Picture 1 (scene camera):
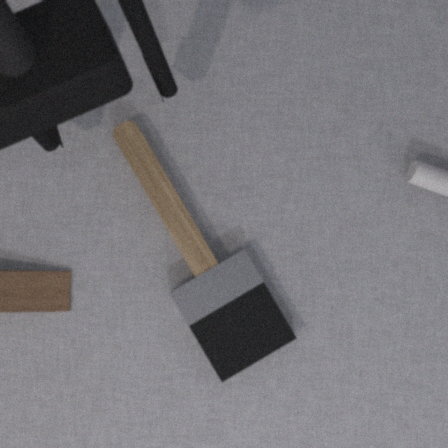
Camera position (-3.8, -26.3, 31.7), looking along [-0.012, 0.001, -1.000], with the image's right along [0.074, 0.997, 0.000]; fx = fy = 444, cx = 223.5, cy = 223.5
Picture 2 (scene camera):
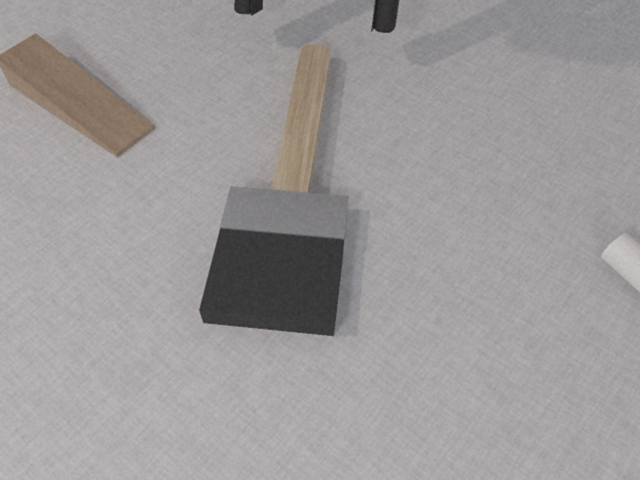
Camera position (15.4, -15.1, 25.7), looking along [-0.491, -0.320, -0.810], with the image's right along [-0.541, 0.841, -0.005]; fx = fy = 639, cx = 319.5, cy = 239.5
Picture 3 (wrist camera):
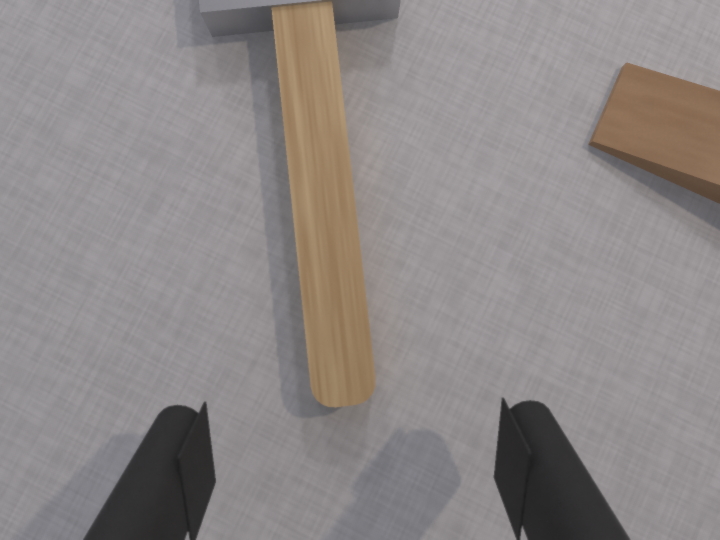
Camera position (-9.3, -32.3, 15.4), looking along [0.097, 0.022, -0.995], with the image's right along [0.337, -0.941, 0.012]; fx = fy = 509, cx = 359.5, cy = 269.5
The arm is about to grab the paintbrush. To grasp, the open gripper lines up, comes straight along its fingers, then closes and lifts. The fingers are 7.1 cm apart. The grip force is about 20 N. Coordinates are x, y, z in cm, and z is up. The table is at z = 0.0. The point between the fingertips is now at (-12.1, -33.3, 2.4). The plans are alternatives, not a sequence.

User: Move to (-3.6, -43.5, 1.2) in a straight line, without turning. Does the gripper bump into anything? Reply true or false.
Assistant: true

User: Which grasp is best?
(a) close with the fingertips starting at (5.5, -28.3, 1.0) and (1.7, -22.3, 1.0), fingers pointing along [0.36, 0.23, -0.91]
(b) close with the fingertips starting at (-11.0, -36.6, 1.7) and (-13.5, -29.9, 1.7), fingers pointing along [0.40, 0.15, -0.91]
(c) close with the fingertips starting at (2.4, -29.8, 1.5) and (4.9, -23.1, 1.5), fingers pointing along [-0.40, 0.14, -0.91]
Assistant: (a)

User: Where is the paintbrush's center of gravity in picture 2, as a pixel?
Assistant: (289, 201)
